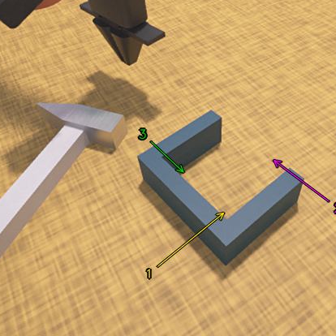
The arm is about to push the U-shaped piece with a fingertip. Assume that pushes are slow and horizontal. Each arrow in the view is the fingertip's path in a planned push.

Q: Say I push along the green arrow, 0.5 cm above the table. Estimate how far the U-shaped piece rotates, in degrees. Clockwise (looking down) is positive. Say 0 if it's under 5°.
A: 0
